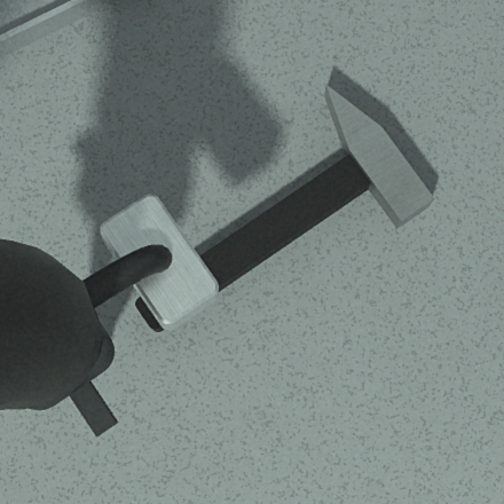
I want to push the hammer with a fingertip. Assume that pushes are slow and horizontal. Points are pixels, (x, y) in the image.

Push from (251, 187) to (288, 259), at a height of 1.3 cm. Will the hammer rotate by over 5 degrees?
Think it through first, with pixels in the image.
In the image, it goes mostly down.
The center of mass is at (366, 171).
The push's line passes left of the center of mass.
Pushing down, left of the center of mass, turns it counterclockwise.
Answer: Yes
